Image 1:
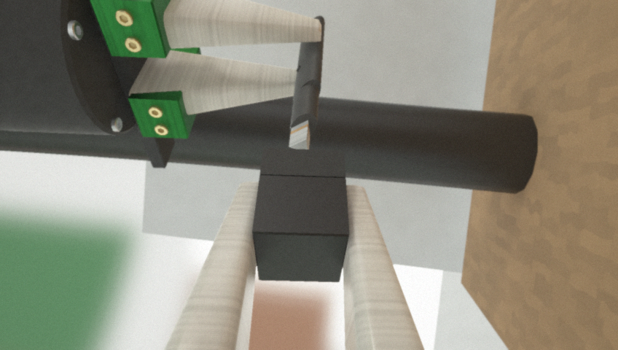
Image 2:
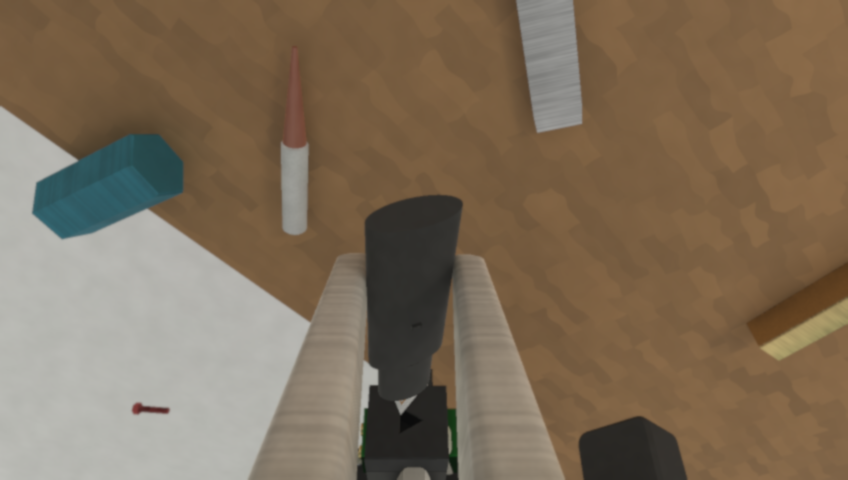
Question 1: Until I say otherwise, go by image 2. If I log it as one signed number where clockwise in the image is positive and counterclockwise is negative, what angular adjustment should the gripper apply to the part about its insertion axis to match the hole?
23°

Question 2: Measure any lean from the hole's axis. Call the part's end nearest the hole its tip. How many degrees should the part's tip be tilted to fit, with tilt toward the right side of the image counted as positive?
2°

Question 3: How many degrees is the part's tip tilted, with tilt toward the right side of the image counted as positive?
-2°

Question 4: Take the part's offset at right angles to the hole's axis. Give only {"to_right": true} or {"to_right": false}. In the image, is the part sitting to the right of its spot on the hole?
{"to_right": false}

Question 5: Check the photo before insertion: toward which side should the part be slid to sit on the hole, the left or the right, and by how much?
The right, 1.1 mm

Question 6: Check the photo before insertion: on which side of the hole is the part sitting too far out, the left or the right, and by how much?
The left, 1.1 mm

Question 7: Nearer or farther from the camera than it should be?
nearer

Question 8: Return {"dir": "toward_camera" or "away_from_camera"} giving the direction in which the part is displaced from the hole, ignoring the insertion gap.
{"dir": "toward_camera"}

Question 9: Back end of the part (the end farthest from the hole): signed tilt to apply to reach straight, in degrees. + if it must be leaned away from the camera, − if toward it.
-2°

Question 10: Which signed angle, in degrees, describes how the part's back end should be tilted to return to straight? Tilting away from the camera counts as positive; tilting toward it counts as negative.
-2°
